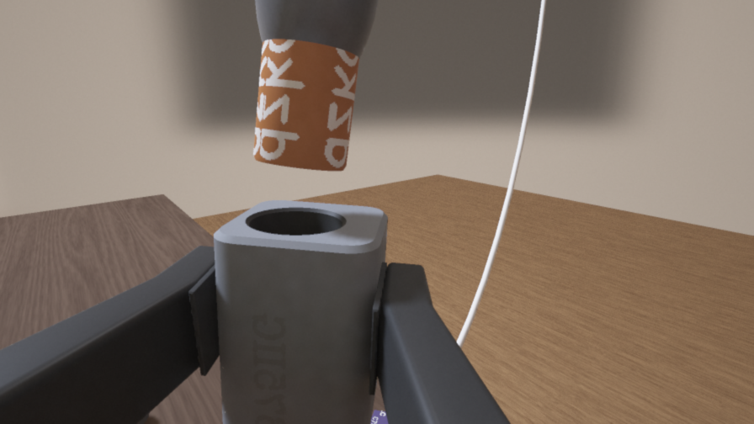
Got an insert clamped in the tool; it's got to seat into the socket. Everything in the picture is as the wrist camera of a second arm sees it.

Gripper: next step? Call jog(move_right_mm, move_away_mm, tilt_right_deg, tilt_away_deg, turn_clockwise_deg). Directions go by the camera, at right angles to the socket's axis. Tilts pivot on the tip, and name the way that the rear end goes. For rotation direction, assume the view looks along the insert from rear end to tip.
jog(-0.7, -2.1, -5, -4, 0)
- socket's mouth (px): [296, 219]
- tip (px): [300, 164]
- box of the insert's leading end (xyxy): [255, 158, 343, 171]
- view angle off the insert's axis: 85.5°
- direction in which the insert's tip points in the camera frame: [-0.13, 0.98, 0.17]
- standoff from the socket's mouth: 13.1 mm
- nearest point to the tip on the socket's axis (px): [297, 166]
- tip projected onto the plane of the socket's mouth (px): [300, 217]
